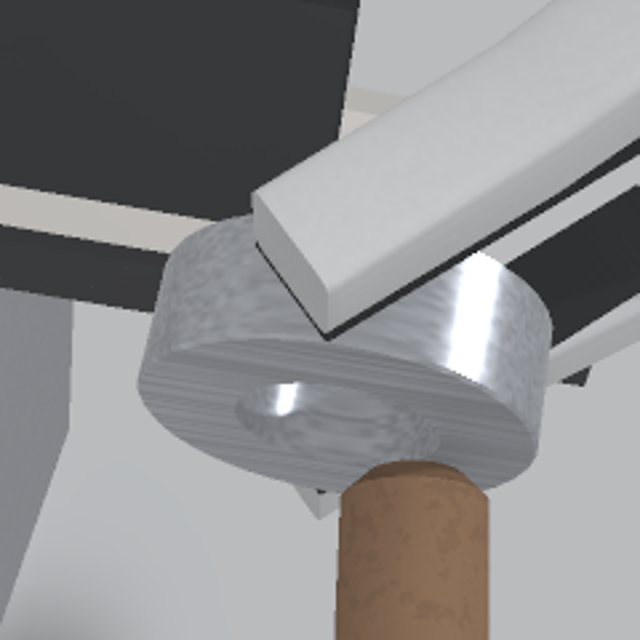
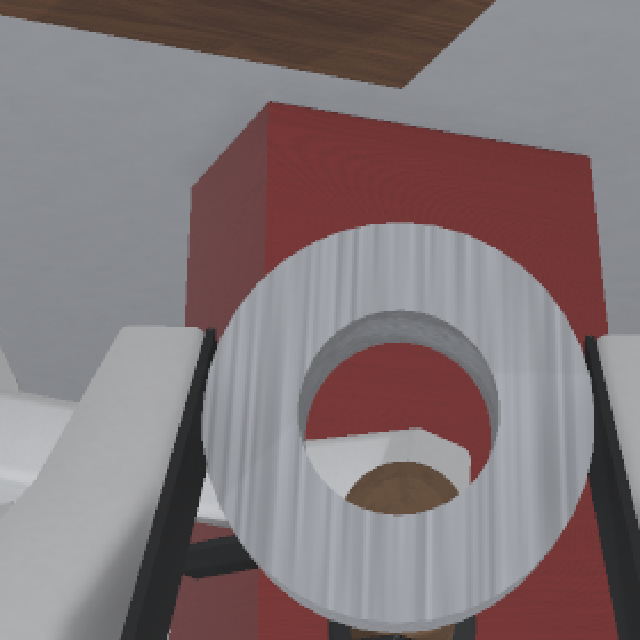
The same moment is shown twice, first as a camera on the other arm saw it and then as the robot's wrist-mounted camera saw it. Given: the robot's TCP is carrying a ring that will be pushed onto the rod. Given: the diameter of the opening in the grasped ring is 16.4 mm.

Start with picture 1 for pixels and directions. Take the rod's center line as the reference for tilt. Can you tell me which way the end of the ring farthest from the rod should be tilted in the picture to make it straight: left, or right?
Left
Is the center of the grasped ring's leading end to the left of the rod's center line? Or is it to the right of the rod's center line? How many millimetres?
6.3 mm left
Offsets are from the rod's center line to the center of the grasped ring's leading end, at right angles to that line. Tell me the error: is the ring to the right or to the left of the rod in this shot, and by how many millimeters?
To the left, 6.3 millimeters
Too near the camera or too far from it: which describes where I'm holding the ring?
Too near the camera.
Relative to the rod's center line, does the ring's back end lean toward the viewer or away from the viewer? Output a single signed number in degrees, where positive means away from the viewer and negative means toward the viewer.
+1
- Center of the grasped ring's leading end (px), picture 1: [337, 427]
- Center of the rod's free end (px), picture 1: [415, 476]
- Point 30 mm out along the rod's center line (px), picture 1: [422, 148]
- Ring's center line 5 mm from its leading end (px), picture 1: [347, 369]
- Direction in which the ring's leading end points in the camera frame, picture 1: [-0.14, 0.89, -0.44]
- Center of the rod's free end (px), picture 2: [403, 520]
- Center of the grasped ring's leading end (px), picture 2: [398, 434]
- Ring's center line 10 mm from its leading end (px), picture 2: [399, 409]
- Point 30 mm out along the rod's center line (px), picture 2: [405, 398]
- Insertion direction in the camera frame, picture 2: [-0.01, 0.58, 0.81]
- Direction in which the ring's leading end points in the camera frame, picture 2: [-0.02, 0.48, 0.88]
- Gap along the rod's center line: 3.7 mm
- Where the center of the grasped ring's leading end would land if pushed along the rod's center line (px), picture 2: [398, 448]
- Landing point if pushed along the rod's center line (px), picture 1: [335, 471]
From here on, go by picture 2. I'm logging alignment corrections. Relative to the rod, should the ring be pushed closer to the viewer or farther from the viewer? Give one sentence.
It should be pushed closer to the viewer.
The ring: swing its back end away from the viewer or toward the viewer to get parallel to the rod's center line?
Away
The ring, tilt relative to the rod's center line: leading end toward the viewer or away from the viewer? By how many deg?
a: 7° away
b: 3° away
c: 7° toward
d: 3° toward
a
